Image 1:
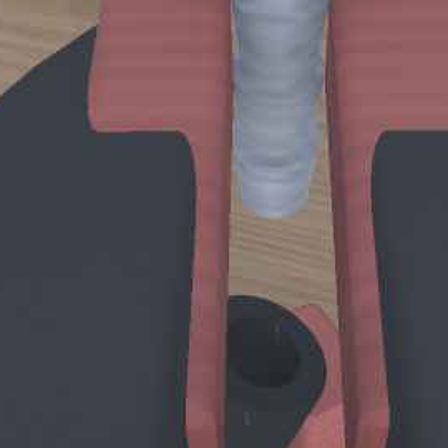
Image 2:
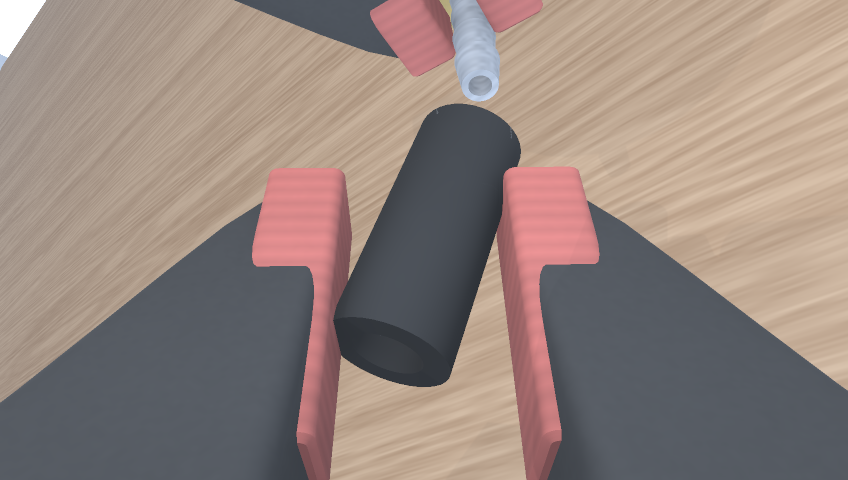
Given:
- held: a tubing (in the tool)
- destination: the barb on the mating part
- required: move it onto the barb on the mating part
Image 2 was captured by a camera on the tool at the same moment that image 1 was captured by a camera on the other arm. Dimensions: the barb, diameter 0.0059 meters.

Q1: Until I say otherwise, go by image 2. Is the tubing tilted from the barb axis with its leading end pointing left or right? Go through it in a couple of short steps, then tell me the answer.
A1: Leading end at (470, 142)
20 mm back along its center line: (408, 299)
If it were straight, that would be at (485, 294)
The difference has a component of 78.3 px left
At about 11.73 px/mm, that's 78.3 / 11.73 = 6.7 mm
Its tail end leans asin(6.7 / 20) = 20° that way, so its leading end points right
=> Right
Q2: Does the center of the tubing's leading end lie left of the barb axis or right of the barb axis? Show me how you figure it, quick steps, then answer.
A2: Leading end at (470, 142), barb at (480, 85)
Gap along the axis ≈ 14.0 mm
Pushed straight on, it lands at (463, 69)
Its miss has a component of 14.9 px left
Scale that way ≈ 8.27 px/mm
Offset = 14.9 / 8.27 = 1.8 mm
=> Left
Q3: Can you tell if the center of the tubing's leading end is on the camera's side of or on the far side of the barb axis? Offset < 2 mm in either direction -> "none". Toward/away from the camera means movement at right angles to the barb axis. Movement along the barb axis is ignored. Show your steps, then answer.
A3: Image 2: leading end at (470, 142), barb at (480, 85)
Image 1: leading end at (260, 351), barb at (274, 192)
Let g be the gap along the axis, d the offset away from image 2's camera, and s the offset to the right in image 2
s ≈ -1.8 mm
In image 2 it looks 5.6 mm out along the axis: 0.56 g + 0.83 d + 0.02 s = 5.6
In image 1 it looks 11.8 mm out along the axis: 0.68 g - 0.68 d - 0.3 s = 11.8
Solving: g = 13.9 mm, d = -2.6 mm
=> Camera's side
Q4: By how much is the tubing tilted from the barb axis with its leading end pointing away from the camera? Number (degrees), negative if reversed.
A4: -4
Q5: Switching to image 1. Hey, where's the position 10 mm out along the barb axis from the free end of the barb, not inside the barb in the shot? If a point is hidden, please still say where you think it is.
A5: (271, 283)
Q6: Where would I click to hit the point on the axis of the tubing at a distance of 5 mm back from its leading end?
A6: (238, 390)
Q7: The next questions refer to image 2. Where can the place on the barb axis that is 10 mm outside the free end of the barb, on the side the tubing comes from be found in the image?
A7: (486, 136)
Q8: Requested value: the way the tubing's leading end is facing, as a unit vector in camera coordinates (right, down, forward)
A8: [0.31, -0.76, 0.57]
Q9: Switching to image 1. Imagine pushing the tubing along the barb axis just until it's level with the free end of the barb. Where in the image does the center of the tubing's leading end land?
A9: (263, 227)
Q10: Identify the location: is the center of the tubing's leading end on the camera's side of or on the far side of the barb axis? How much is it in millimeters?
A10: Camera's side, 3.2 mm
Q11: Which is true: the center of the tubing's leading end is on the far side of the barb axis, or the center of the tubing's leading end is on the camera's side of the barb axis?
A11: Camera's side
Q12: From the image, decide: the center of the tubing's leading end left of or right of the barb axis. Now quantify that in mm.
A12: Left, 0.6 mm
